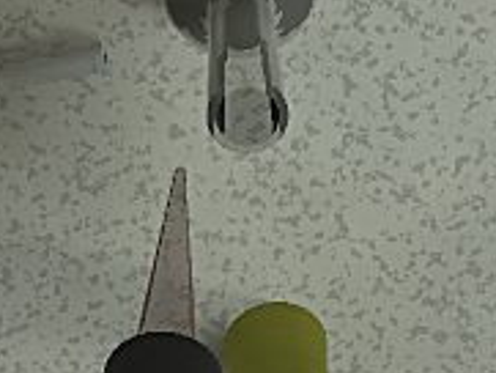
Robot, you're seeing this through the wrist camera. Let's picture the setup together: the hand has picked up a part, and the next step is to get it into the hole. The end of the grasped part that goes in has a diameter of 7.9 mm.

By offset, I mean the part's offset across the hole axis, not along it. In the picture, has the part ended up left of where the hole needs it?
Yes
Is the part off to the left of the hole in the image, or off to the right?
It's off to the left.
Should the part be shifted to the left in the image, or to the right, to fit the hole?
It should be shifted to the right.
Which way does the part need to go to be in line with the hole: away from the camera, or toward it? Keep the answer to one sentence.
It needs to go toward the camera.
